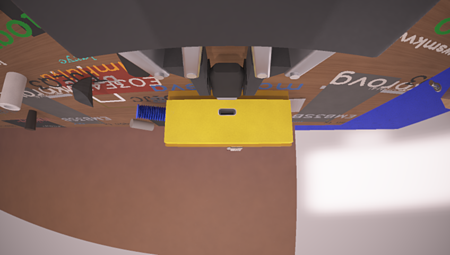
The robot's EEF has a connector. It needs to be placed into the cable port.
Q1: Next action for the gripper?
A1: It's lined up and straight, so slide it straight in.

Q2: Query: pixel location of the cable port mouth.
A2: (227, 112)

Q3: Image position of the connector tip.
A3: (227, 96)

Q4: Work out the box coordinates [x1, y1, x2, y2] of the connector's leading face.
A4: [216, 93, 237, 100]

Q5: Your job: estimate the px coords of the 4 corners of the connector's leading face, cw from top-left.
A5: (216, 93), (237, 93), (237, 99), (216, 100)

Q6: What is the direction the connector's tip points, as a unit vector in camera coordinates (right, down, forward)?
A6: [0.01, 0.20, 0.98]

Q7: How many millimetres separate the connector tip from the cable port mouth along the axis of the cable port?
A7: Unclear from this far: probably 37 to 57 mm. A closer look would help.

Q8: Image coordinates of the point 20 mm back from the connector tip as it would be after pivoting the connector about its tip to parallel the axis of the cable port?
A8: (226, 85)

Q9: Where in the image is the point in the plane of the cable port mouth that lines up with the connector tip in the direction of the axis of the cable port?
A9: (227, 112)
